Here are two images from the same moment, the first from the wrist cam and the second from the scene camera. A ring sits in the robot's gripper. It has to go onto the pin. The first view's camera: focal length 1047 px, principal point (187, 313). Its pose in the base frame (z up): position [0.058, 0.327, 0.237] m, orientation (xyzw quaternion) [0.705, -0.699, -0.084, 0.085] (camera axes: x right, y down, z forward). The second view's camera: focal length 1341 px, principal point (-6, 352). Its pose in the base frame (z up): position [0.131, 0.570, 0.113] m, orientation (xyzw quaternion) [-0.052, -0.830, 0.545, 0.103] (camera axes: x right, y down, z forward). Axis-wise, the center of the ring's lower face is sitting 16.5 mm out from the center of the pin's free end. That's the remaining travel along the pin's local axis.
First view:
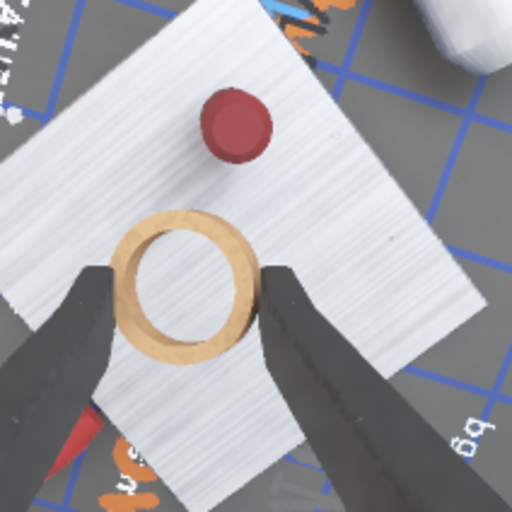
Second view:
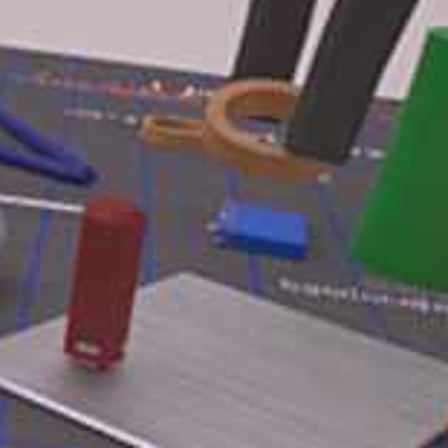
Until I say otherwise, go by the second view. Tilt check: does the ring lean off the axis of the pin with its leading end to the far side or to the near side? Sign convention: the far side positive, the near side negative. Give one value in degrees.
20
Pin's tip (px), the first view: (237, 128)
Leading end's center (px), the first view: (189, 285)
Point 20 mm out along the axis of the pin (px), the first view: (243, 136)
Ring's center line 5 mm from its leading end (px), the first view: (180, 287)
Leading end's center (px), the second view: (269, 144)
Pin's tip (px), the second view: (116, 204)
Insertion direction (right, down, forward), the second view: [-0.11, 0.92, 0.38]
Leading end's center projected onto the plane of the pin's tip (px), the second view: (253, 224)
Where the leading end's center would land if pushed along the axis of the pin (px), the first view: (189, 267)

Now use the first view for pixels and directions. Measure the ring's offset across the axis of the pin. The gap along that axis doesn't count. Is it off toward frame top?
No

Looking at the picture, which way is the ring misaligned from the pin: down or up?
Down
